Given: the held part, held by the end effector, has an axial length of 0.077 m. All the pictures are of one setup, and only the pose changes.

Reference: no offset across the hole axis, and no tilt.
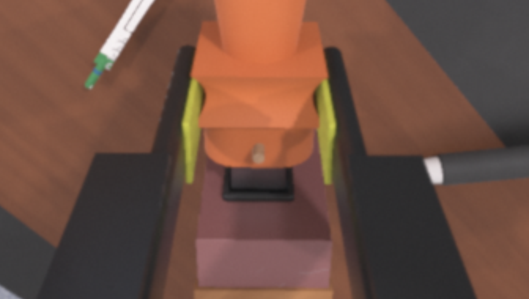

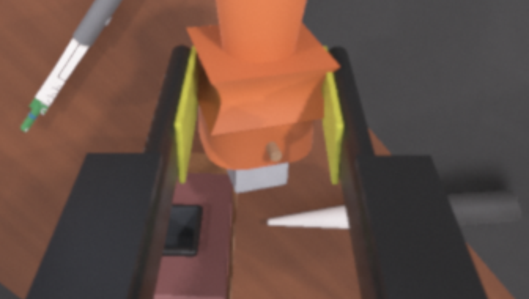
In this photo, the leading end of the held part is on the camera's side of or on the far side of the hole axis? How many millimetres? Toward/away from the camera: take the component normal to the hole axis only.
Camera's side, 5 mm

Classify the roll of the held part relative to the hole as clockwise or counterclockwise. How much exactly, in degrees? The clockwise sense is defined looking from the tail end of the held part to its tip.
Counterclockwise, 18°

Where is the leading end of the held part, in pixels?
[253, 172]

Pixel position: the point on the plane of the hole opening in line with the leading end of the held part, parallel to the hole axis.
[250, 233]

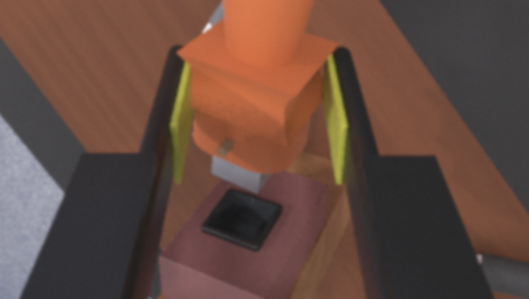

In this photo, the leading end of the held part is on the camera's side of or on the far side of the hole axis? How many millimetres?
Camera's side, 7 mm

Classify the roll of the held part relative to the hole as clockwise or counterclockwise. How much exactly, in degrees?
Clockwise, 1°

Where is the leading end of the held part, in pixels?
[246, 169]

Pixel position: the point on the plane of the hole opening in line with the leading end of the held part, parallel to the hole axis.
[246, 229]

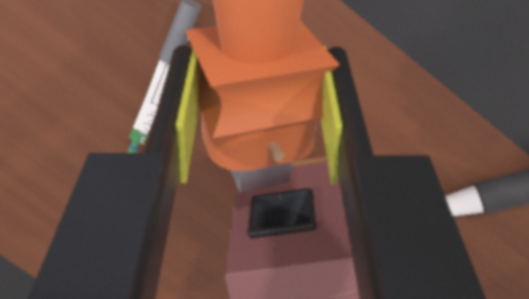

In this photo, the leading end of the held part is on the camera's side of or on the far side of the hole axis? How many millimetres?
Camera's side, 6 mm

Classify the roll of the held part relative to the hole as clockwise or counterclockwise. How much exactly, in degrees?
Counterclockwise, 19°

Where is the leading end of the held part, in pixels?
[257, 171]

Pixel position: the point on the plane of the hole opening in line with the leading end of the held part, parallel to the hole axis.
[267, 222]

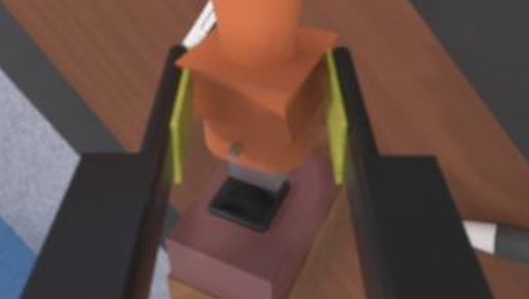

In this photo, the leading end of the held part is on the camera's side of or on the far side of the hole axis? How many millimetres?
Camera's side, 6 mm

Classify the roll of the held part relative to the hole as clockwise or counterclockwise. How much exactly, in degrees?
Clockwise, 1°

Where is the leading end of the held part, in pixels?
[265, 168]

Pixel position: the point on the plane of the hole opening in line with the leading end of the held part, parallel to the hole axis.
[266, 206]

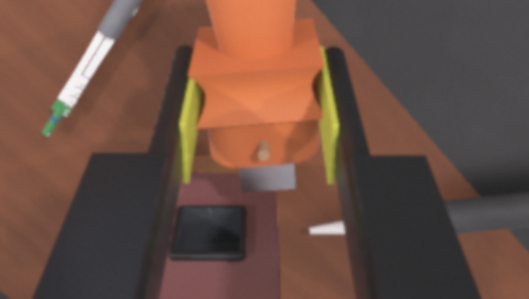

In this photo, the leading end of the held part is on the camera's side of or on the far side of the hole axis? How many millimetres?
Far side, 11 mm

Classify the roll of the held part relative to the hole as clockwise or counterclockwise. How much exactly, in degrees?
Counterclockwise, 1°

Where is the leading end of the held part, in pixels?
[268, 174]

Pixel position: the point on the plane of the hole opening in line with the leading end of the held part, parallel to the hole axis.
[267, 204]

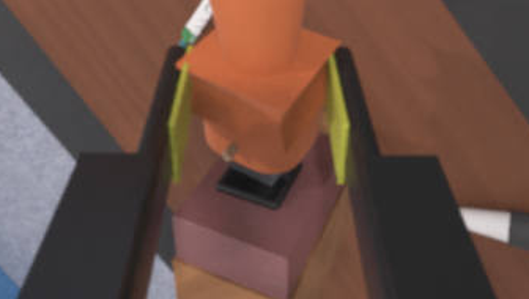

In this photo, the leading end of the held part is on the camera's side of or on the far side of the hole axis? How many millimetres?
Far side, 2 mm

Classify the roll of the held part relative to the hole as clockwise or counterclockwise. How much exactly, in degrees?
Clockwise, 7°

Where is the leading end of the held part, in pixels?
[263, 159]

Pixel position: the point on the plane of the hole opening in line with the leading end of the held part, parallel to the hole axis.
[263, 168]

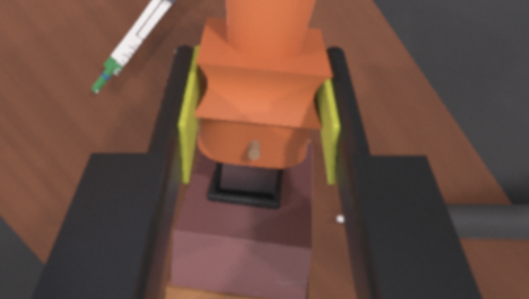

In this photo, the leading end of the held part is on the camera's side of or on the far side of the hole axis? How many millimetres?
0 mm

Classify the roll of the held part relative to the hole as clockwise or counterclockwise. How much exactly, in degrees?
Counterclockwise, 5°

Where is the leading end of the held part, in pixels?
[247, 175]

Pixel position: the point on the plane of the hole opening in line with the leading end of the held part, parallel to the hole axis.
[247, 178]
